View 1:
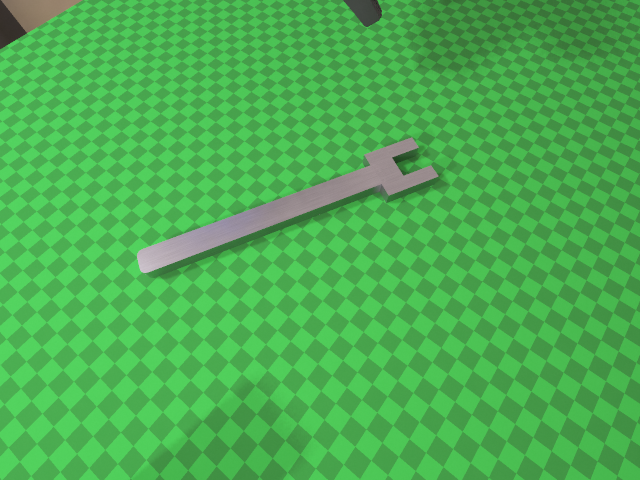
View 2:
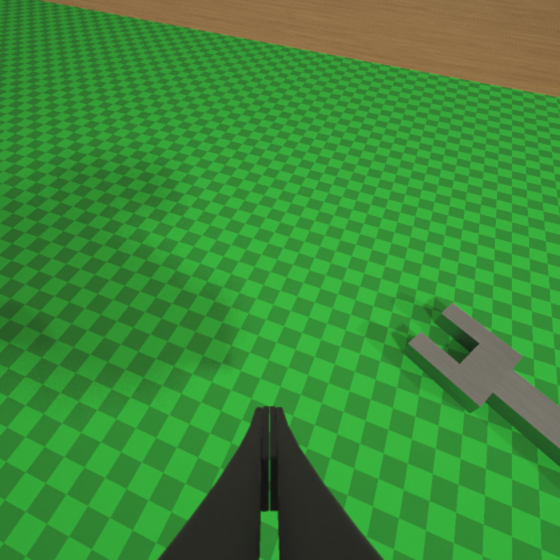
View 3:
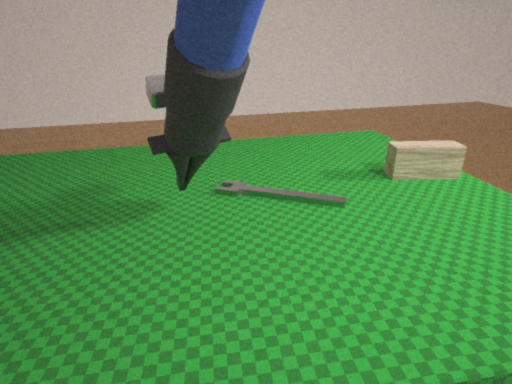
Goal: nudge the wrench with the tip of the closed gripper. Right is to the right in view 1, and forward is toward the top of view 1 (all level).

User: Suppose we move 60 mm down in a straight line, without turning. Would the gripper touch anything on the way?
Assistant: Yes.
